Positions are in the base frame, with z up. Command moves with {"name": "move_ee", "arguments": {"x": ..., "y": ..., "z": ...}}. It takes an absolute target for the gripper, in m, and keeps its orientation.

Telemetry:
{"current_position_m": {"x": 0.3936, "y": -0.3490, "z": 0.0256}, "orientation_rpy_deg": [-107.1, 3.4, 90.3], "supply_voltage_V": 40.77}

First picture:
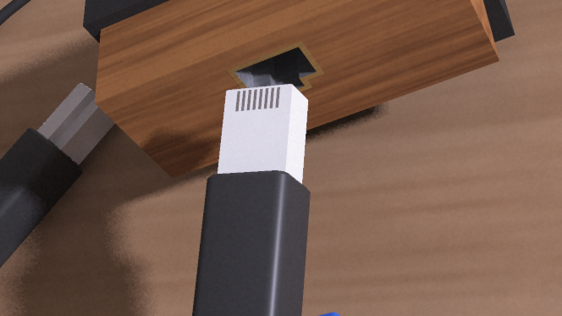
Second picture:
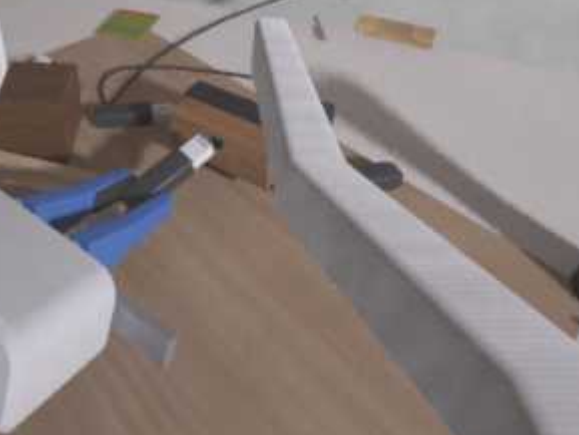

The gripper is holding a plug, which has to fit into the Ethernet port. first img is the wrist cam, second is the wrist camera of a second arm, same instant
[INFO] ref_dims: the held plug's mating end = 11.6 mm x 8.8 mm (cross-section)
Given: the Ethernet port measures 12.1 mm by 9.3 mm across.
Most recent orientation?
[-107.1, 3.4, 90.3]
